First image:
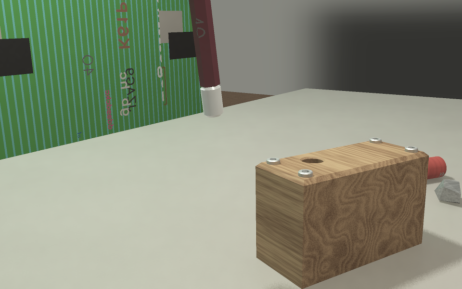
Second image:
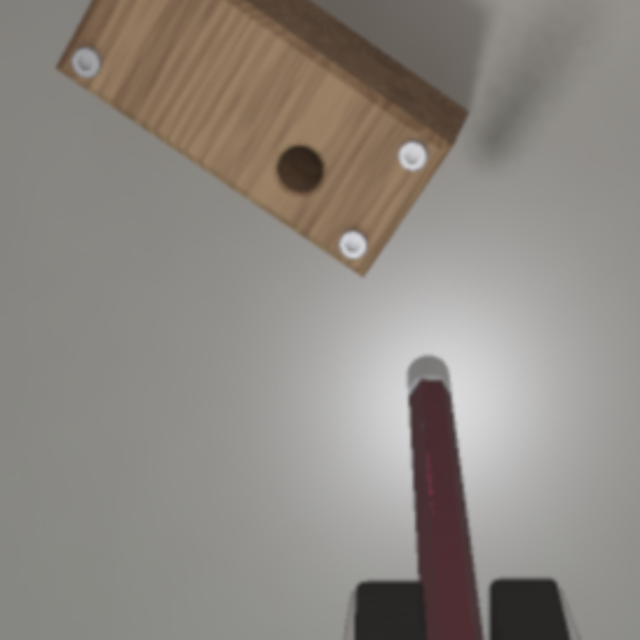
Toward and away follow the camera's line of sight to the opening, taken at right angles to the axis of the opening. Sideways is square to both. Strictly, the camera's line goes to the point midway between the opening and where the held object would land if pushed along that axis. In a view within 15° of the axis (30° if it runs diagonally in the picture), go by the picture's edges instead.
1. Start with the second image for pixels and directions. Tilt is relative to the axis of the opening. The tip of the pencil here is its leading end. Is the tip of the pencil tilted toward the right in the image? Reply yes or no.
no

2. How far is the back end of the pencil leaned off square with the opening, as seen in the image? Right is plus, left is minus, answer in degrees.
7.5°

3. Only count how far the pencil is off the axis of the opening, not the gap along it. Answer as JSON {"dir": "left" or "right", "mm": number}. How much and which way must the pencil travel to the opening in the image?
{"dir": "left", "mm": 40.5}

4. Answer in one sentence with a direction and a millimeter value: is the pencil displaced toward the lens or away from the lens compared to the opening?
It is displaced 15.8 mm away from the lens.

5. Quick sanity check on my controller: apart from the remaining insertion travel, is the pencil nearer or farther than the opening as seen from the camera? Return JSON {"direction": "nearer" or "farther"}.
{"direction": "farther"}
